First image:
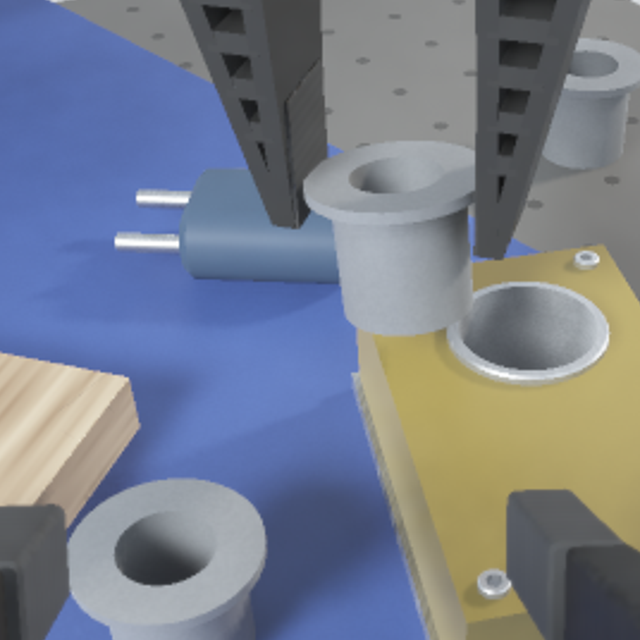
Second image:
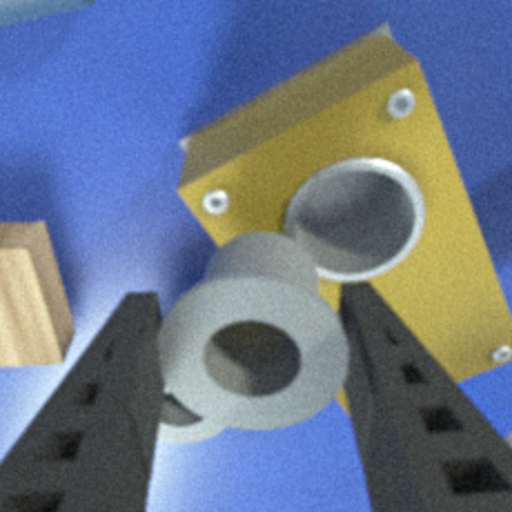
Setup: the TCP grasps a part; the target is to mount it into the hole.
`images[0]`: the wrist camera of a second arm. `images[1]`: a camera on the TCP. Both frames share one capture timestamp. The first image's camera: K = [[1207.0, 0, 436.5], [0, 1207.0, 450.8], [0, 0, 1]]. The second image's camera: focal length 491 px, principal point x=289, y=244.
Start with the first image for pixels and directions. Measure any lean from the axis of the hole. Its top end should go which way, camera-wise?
Toward the camera.
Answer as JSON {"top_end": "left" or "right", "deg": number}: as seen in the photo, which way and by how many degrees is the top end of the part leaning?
{"top_end": "left", "deg": 4}
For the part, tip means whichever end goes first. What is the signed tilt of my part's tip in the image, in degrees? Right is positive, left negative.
4°
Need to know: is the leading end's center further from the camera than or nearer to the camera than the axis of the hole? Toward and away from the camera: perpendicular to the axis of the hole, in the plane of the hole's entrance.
Nearer
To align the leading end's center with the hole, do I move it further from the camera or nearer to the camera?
Further
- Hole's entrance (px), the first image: x=527, y=326
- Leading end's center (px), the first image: x=408, y=303
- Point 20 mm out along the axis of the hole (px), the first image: x=533, y=230
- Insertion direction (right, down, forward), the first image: [0.00, 0.74, 0.68]
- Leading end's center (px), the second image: x=262, y=282
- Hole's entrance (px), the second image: x=355, y=225
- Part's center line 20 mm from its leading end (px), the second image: x=254, y=345
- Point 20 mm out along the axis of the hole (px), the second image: x=378, y=286
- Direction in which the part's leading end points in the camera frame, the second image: [0.02, -0.45, 0.89]
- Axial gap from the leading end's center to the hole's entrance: 7.0 mm
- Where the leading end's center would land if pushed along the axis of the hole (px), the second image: x=261, y=262
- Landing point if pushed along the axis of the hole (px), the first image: x=409, y=336
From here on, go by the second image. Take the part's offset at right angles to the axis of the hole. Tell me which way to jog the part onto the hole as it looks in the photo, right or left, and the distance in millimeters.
Right, 21.0 millimeters
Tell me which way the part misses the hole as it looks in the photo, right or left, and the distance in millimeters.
Left, 21.0 millimeters
